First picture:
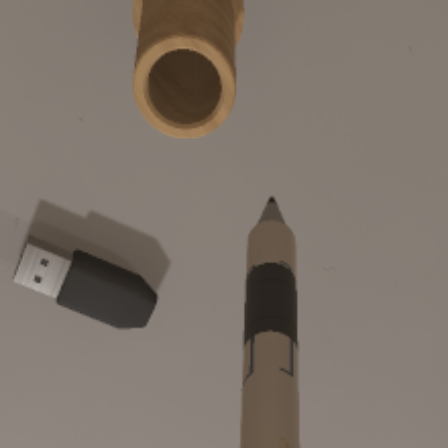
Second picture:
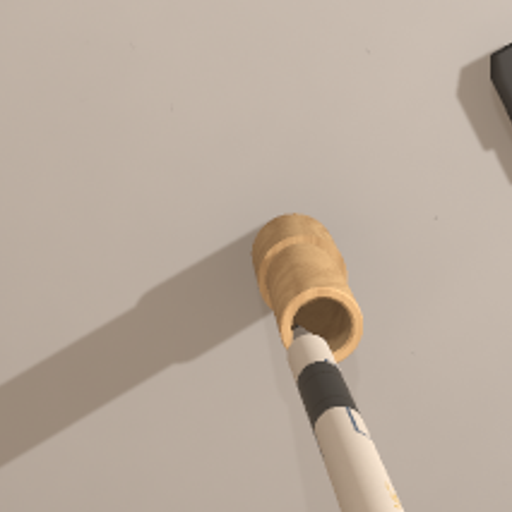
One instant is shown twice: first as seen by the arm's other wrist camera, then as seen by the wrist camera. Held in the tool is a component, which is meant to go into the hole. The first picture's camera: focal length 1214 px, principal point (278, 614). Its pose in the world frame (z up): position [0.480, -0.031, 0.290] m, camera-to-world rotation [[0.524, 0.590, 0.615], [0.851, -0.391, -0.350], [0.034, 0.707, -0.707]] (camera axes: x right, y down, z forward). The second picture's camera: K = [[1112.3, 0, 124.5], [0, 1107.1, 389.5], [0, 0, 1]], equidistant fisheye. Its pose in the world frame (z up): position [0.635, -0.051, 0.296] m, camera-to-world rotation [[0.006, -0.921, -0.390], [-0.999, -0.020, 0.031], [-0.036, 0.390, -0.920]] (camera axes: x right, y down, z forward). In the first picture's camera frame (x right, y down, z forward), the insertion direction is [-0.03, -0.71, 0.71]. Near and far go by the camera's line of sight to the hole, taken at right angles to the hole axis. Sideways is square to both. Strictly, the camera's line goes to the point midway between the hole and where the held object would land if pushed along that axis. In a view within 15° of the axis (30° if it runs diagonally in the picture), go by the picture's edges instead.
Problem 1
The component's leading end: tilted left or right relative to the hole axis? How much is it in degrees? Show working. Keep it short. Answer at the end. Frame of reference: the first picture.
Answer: Leading end at (271, 198)
50 mm back along its center line: (270, 368)
If it were straight, that would be at (282, 363)
The difference has a component of 12.0 px left
At about 7.11 px/mm, that's 12.0 / 7.11 = 1.7 mm
Its rear end leans asin(1.7 / 50) = 2° that way, so its leading end points right
Final answer: right, 2°

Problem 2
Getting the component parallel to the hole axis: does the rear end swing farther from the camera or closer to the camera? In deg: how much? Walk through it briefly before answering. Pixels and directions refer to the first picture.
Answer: If it were straight, the component would be seen about 26° from end-on
It's seen about 27° from end-on
Its rear end leans 27 - 26 = 1° farther from the camera, so its leading end points closer to the camera
Final answer: closer, 1°

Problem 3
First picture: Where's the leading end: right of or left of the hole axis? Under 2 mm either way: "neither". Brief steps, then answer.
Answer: Leading end at (271, 198), hole at (184, 88)
Gap along the axis ≈ 33.9 mm
Pushed straight in, it lands at (266, 115)
Its miss has a component of 81.8 px right
Scale that way ≈ 5.34 px/mm
Offset = 81.8 / 5.34 = 15.3 mm
Final answer: right

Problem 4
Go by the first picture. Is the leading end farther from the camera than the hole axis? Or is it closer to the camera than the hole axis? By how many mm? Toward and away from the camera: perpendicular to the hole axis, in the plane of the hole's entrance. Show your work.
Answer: The first picture: leading end at (271, 198), hole at (184, 88)
The second picture: leading end at (296, 325), hole at (321, 327)
Let g be the gap along the axis, d the offset away from the first picture's camera, and s the offset to the right in the first picture
s ≈ 15.3 mm
In the first picture it looks 15.7 mm out along the axis: 0.37 g + 0.93 d - 0.08 s = 15.7
In the second picture it looks -2.1 mm out along the axis: 0.36 g - 0.52 d - 0.78 s = -2.1
Solving: g = 34.0 mm, d = 4.7 mm
Final answer: farther, 4.7 mm
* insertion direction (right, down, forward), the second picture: [0.04, -0.39, 0.92]
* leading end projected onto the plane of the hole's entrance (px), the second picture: (279, 274)

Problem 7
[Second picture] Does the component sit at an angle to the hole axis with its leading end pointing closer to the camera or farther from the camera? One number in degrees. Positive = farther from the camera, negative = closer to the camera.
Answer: -1

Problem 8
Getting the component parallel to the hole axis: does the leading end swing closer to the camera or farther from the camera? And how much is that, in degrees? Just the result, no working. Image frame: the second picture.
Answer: farther, 1°
